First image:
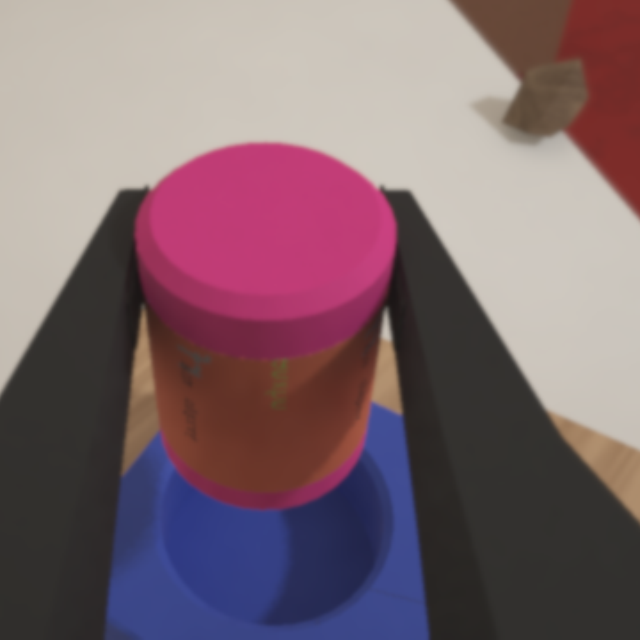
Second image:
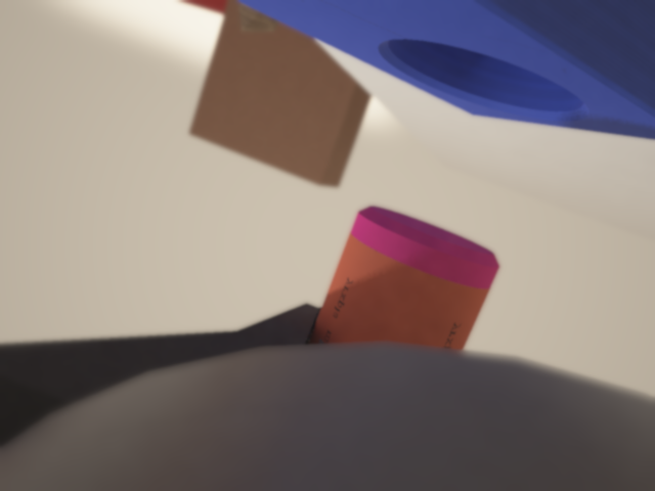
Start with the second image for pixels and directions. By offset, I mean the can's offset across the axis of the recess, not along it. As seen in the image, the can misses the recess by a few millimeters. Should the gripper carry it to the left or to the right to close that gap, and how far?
To the left, 2.5 mm
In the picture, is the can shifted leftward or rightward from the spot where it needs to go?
It's shifted rightward.
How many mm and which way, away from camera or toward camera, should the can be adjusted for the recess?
3.1 mm away from the camera.
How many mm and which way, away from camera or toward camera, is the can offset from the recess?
3.1 mm toward the camera.
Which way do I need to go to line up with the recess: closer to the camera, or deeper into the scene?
Deeper into the scene.
